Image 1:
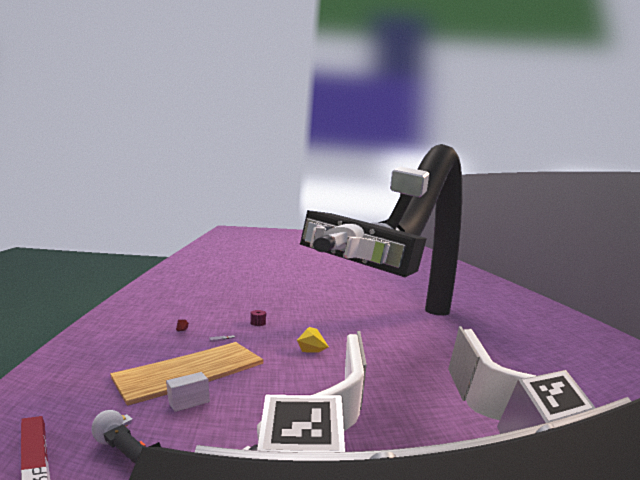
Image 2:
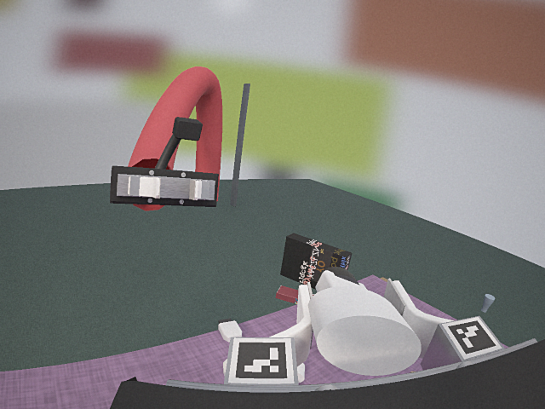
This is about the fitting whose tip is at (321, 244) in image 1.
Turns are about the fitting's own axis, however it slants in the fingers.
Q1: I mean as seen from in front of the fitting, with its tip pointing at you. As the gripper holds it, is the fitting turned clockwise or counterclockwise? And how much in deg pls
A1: 24 deg counterclockwise

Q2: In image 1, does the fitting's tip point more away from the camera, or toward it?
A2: Toward

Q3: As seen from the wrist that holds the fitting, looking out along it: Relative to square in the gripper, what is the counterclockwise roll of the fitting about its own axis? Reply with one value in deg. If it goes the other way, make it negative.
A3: -24
